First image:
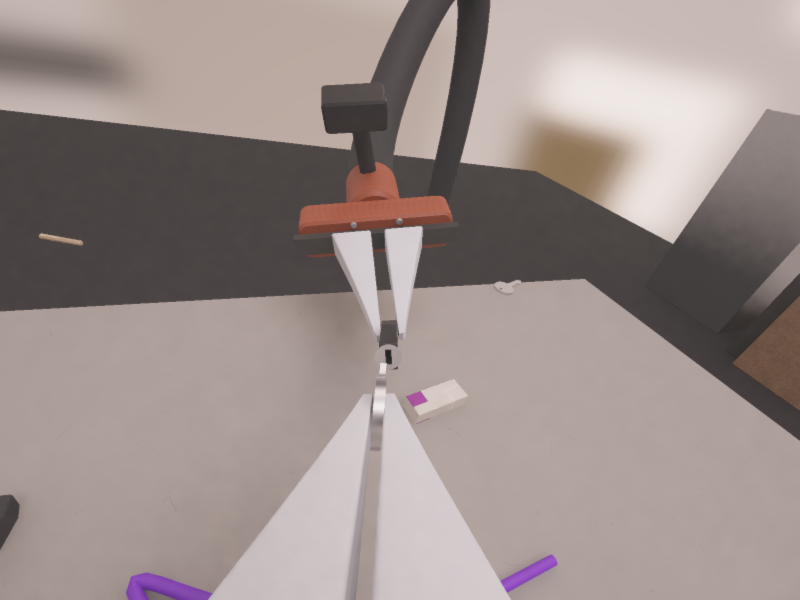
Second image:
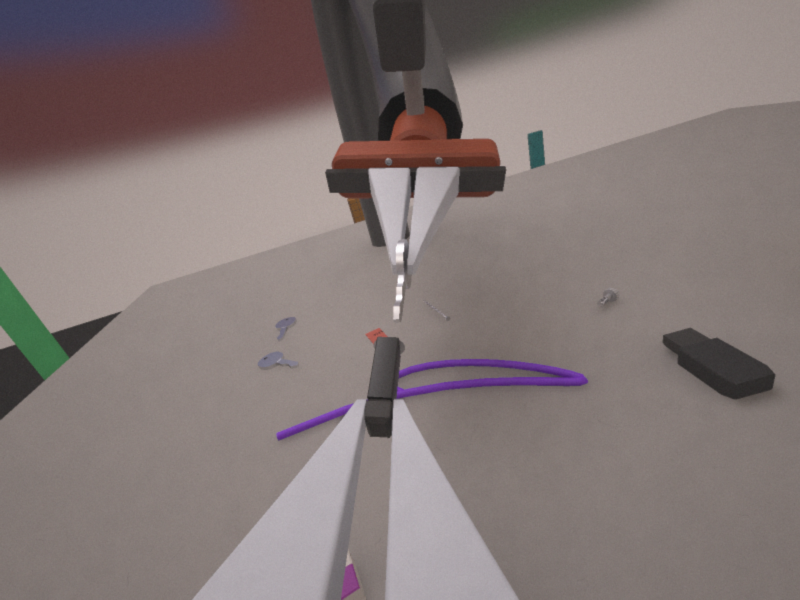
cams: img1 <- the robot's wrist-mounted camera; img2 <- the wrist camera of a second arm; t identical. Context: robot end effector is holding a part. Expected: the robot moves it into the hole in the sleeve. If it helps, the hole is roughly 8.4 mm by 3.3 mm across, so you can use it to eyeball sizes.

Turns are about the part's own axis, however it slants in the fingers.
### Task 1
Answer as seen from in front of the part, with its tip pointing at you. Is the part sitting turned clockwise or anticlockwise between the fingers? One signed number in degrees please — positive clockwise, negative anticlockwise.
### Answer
-6.5
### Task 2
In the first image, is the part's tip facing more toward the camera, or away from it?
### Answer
Away
